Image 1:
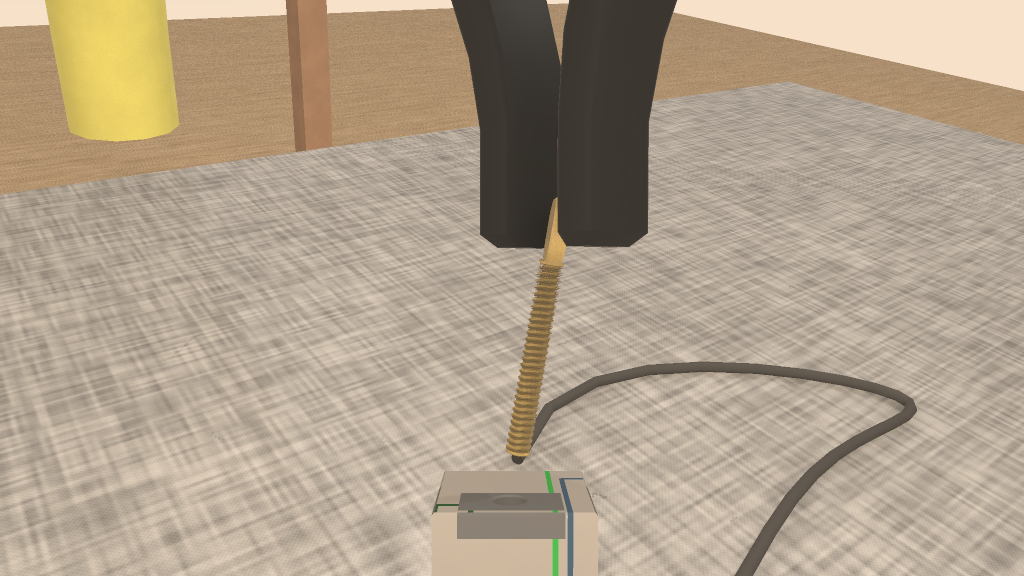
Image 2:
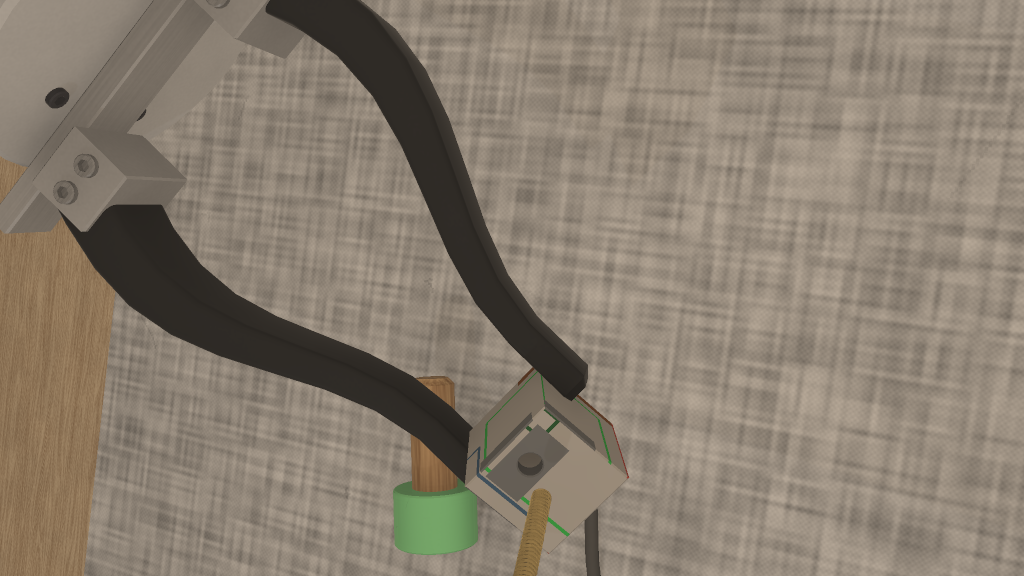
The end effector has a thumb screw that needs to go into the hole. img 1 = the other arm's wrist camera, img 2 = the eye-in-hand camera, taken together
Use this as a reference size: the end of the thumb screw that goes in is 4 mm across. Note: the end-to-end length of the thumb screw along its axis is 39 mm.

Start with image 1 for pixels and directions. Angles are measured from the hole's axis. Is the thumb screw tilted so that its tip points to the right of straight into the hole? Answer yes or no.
no
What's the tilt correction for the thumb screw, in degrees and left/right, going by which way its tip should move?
10° right
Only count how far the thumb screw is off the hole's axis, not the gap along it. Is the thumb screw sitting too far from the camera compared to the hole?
Yes
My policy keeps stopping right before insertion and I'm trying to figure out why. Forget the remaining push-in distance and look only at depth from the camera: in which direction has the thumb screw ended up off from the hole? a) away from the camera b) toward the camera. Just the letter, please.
a
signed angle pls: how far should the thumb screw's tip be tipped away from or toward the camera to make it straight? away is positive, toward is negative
-4°
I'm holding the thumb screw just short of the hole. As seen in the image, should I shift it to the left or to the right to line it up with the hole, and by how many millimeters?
To the left, 1 mm
